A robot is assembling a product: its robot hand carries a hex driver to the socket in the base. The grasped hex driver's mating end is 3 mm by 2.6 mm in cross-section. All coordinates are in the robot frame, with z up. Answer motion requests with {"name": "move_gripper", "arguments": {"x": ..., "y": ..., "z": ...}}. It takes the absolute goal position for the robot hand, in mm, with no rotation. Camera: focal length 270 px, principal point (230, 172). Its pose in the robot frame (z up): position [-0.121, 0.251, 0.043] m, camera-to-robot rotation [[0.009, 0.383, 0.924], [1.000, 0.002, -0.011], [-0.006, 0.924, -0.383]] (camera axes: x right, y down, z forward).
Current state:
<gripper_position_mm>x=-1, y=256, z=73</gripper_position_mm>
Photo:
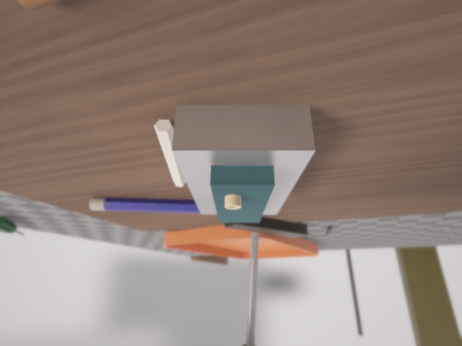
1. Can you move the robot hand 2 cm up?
{"name": "move_gripper", "arguments": {"x": -1, "y": 256, "z": 93}}
